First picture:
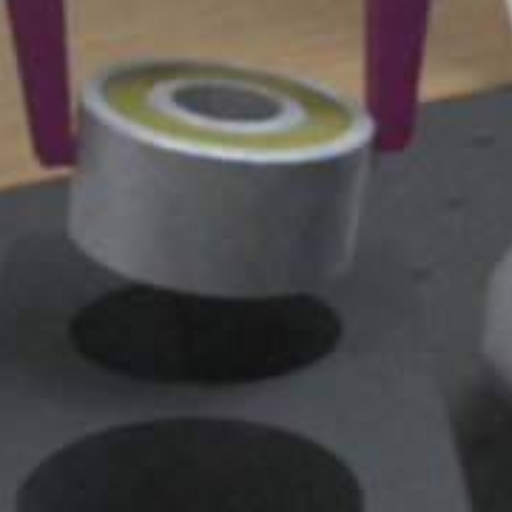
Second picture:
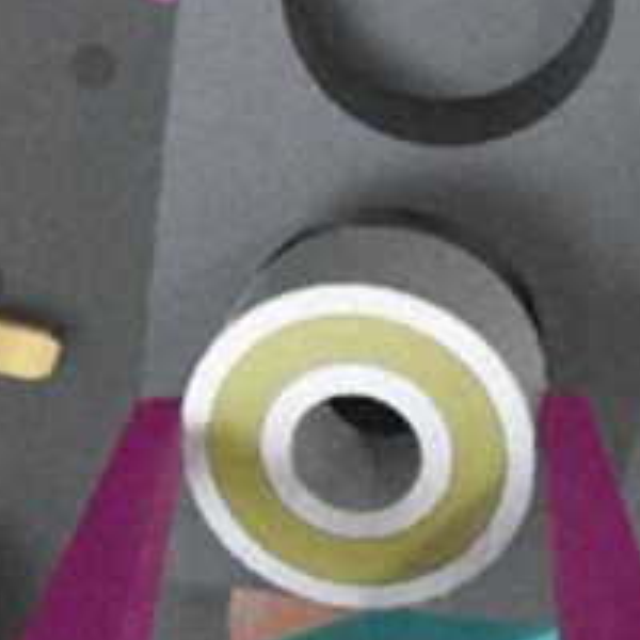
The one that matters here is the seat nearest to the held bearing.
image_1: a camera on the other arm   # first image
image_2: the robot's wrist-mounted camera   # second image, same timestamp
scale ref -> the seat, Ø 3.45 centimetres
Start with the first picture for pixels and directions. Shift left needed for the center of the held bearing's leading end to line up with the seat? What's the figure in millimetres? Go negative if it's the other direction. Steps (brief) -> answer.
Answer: Leading end at [211, 233], seat at [205, 326]
Gap along the axis ≈ 13.6 mm
Pushed straight in, it lands at [212, 337]
Its miss has a component of 6.7 px right
Scale that way ≈ 8.02 px/mm
Offset = 6.7 / 8.02 = 0.8 mm
Answer: 0.8

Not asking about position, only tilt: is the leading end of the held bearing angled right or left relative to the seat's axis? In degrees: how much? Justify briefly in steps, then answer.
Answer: Leading end at [211, 233]
10 mm back along its center line: [220, 154]
If it were straight, that would be at [210, 152]
The difference has a component of 10.8 px right
At about 8.63 px/mm, that's 10.8 / 8.63 = 1.3 mm
Its rear end leans asin(1.3 / 10) = 7° that way, so its leading end points left
Answer: Left, 7 degrees

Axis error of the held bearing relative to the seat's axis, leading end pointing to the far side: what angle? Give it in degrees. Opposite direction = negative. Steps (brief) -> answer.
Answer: If it were straight, the held bearing would be seen about 70° from end-on
It's seen about 67° from end-on
Its rear end leans 70 - 67 = 3° to the near side, so its leading end points to the far side
Answer: 3

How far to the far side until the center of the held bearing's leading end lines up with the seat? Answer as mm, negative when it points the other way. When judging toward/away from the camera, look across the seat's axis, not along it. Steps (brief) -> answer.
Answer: The first picture: leading end at [211, 233], seat at [205, 326]
The second picture: leading end at [381, 380], seat at [389, 348]
Let g be the gap along the axis, d the offset away from the first picture's camera, and s the offset to the right in the first picture
s ≈ 0.8 mm
In the first picture it looks 11.0 mm out along the axis: 0.92 g + 0.4 d = 11.0
In the second picture it looks 3.3 mm out along the axis: 0.47 g + 0.88 d - 0.05 s = 3.3
Solving: g = 13.4 mm, d = -3.4 mm
Answer: 3.4

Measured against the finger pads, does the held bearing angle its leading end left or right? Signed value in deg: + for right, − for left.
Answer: -7
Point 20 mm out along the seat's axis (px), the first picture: [203, 172]
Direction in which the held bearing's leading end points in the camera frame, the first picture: [-0.13, 0.86, 0.49]
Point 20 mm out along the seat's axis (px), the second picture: [384, 442]
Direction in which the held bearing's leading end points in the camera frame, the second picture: [0.10, -0.31, 0.94]
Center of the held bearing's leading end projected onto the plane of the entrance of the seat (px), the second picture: [385, 320]

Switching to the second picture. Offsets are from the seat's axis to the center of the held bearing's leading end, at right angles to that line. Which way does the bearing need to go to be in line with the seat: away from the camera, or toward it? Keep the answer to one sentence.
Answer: It needs to go away from the camera.

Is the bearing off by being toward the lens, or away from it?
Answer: Toward the lens, 3.5 mm.
